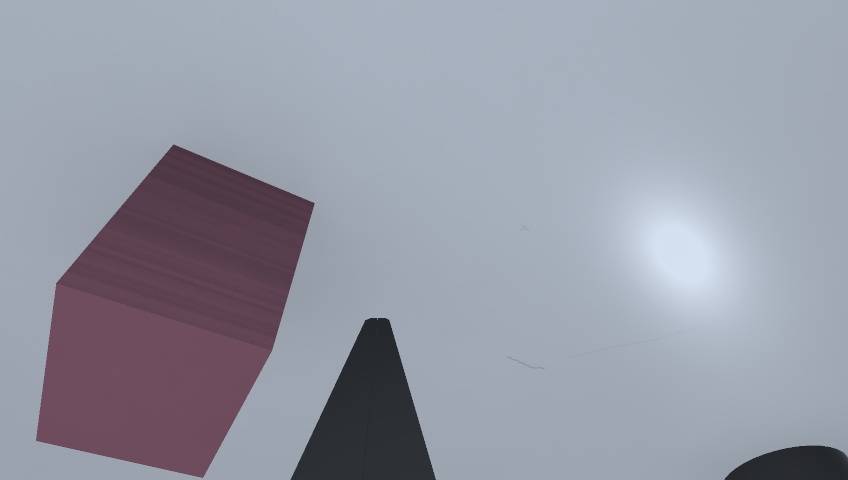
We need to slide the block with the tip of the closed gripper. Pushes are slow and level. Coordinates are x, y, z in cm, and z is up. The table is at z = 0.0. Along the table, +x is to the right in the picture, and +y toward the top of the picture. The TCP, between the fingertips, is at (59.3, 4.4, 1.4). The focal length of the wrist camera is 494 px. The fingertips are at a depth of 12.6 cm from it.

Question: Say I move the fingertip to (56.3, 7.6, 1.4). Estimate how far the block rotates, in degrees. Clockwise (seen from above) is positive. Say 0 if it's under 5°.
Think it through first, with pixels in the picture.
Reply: The push goes from (378, 329) to (231, 228).
In the picture, it goes mostly left.
The center of mass is at (188, 310). Projected to the push's height, it's at (200, 285).
The push's line passes above the center of mass.
Pushing left, above the center of mass, turns it counterclockwise.
Answer: -46
